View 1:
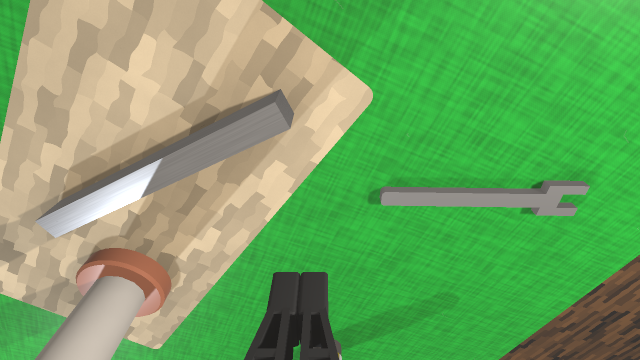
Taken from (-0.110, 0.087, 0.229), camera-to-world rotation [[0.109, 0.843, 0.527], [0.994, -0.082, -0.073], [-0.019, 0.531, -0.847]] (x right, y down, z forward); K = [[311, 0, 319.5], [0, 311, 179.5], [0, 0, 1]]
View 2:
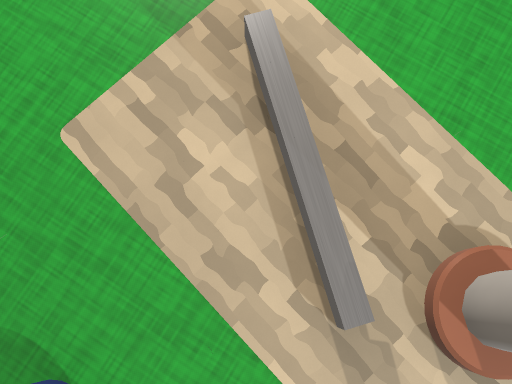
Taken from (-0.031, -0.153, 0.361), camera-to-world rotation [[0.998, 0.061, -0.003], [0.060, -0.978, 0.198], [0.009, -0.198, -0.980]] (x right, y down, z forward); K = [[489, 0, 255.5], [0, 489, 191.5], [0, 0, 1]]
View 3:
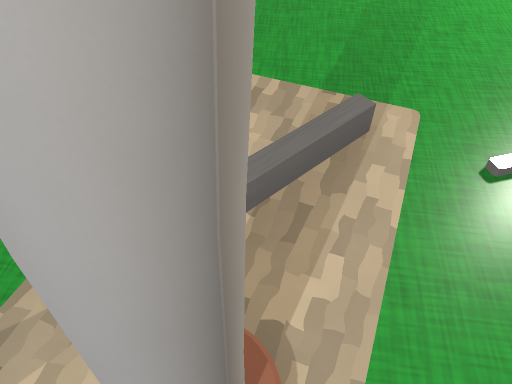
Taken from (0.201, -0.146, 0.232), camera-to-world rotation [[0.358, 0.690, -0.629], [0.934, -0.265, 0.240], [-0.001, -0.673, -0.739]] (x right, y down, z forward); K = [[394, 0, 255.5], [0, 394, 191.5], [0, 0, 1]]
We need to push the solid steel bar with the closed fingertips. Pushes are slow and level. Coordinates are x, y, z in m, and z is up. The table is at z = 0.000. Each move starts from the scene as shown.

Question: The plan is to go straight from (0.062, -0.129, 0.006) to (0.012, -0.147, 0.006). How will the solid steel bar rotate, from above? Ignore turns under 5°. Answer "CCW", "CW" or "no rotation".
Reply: CW

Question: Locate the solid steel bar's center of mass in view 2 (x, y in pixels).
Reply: (303, 164)

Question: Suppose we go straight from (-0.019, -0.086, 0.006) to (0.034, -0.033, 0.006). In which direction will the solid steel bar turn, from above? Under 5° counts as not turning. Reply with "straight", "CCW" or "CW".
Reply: CCW

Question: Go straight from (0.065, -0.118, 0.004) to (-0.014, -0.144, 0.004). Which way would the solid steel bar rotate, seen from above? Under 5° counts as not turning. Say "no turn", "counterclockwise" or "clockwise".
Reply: clockwise

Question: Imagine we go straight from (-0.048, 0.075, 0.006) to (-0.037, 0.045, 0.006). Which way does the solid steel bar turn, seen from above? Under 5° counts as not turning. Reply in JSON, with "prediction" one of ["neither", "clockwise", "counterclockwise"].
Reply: {"prediction": "neither"}

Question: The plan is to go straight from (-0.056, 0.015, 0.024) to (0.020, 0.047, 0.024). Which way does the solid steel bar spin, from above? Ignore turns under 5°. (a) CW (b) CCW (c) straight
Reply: a

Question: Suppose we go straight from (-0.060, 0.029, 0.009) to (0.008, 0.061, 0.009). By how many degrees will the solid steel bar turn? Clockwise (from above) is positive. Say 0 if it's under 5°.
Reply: 24
